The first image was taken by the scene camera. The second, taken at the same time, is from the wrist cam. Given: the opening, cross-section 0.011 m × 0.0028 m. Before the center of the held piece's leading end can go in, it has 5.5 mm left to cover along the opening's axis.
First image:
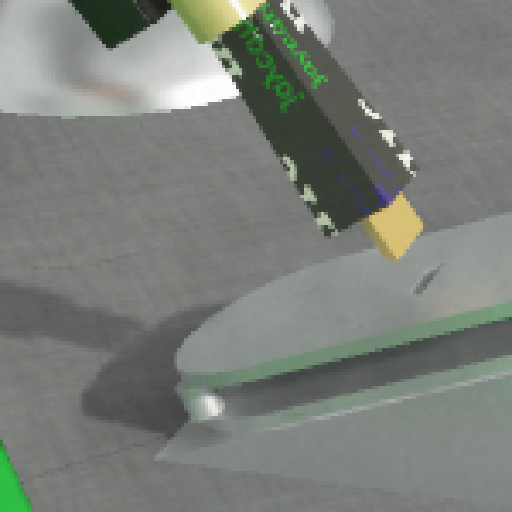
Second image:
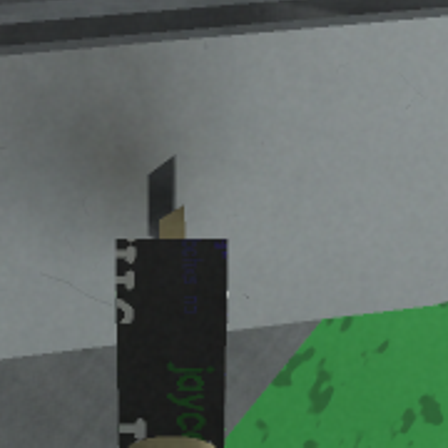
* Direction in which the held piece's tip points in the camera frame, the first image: [0.51, 0.76, 0.40]
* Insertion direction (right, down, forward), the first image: [0.34, 0.82, 0.46]
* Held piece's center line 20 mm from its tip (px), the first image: (315, 118)
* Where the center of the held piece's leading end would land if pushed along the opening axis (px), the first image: (421, 284)
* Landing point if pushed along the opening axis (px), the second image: (161, 218)
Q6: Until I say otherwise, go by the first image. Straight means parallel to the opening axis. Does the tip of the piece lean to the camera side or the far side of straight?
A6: It leans to the camera side, by 4°.
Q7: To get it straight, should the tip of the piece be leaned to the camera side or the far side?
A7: Lean it 4° to the far side.
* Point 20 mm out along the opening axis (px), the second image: (203, 324)
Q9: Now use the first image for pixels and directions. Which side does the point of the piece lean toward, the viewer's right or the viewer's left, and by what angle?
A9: The viewer's right, 10°
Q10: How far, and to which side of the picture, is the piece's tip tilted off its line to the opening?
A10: 10° to the right
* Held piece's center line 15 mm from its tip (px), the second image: (171, 348)
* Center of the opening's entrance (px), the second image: (161, 204)
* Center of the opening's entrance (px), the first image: (425, 279)
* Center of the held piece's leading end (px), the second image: (171, 248)
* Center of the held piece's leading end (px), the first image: (404, 247)
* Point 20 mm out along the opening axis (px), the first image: (363, 141)
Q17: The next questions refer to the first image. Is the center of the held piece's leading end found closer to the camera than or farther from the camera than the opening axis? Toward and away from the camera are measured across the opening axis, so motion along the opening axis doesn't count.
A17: Closer
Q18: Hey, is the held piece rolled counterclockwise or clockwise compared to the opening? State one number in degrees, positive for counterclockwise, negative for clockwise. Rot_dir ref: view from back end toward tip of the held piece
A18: 0
